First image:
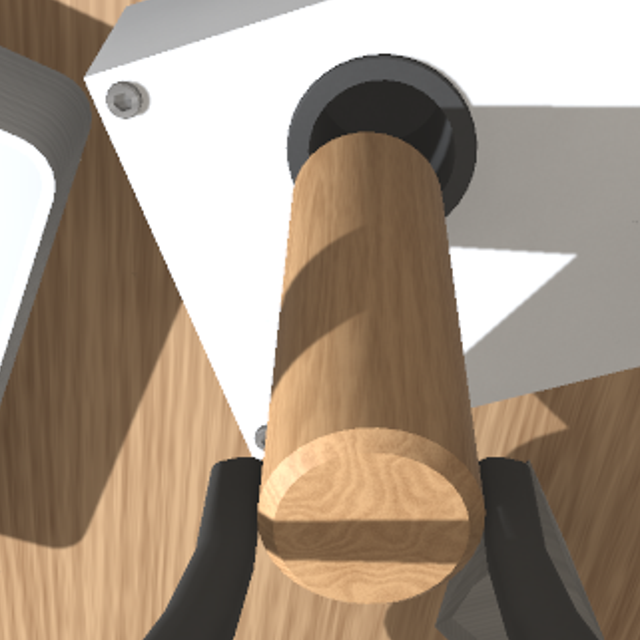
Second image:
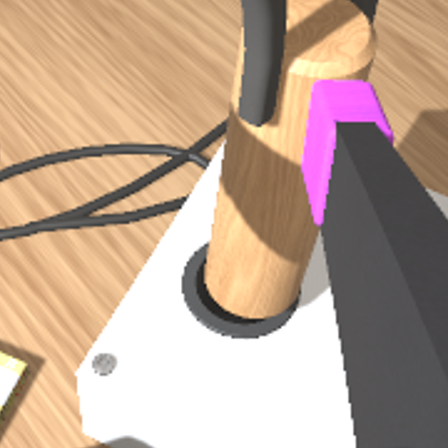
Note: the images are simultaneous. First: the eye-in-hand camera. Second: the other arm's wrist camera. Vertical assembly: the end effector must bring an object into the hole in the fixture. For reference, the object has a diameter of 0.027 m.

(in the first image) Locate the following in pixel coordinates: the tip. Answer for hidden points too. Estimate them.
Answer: [367, 201]
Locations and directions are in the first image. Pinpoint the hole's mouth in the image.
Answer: [381, 154]
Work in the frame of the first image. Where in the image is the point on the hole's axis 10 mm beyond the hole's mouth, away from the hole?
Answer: [382, 175]
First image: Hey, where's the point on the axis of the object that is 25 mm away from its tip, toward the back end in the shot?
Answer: [367, 264]
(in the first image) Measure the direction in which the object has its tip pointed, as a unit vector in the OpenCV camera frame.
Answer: [-0.01, -0.63, 0.78]
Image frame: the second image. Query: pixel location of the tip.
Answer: [252, 280]
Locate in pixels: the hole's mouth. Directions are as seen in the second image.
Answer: [241, 283]
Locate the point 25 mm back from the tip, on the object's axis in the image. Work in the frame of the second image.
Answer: [264, 228]
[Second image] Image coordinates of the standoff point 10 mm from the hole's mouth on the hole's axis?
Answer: [245, 265]
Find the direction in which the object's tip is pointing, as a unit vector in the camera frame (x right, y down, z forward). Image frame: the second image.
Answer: [-0.05, 0.65, 0.76]
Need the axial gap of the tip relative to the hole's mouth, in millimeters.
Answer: 10.6
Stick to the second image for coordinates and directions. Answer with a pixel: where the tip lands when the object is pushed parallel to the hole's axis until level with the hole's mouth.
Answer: [247, 299]
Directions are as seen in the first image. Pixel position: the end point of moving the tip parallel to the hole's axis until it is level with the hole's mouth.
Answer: [367, 178]
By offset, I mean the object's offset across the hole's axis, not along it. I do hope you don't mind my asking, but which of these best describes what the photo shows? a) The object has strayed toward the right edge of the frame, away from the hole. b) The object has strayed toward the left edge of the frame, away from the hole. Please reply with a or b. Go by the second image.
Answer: a
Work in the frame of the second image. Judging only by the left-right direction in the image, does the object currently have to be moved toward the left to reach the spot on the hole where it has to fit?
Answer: Yes
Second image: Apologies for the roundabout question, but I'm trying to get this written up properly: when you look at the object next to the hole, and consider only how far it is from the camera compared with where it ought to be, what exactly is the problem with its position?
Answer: It's too close to the camera
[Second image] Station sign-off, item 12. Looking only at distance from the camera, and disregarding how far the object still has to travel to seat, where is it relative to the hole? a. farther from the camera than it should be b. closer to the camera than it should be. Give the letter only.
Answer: b
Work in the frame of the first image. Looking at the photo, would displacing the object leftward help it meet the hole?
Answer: No
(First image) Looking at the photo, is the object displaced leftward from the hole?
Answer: Yes
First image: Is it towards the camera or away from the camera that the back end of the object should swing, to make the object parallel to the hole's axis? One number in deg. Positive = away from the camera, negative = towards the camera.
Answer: 0
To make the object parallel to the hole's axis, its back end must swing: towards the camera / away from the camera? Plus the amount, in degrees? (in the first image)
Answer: 0 degrees
